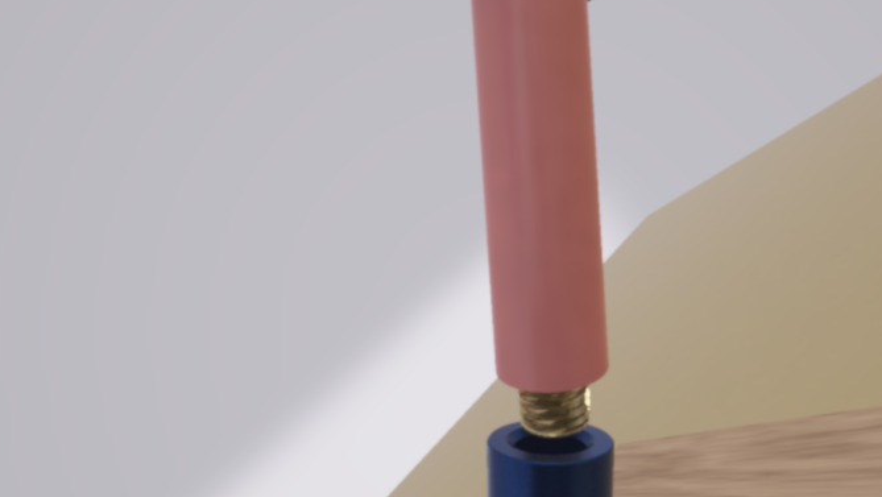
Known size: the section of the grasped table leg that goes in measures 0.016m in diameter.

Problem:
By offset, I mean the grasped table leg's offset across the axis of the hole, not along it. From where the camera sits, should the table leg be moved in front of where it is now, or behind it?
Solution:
in front

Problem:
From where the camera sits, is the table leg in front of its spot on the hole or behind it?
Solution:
behind

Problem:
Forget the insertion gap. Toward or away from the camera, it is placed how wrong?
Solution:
Too far away from the camera

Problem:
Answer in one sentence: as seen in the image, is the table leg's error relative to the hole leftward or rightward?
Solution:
Its error is rightward.

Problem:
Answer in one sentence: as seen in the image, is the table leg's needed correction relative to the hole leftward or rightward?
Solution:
Its needed correction is leftward.

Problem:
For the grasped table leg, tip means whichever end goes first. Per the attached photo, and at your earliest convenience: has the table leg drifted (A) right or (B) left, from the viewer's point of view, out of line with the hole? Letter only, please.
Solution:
A

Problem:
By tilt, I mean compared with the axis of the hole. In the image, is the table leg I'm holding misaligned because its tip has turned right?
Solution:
Yes

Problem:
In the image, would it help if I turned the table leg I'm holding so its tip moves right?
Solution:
No

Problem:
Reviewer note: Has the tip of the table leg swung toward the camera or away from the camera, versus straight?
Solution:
The tip has swung 12° away from the camera.
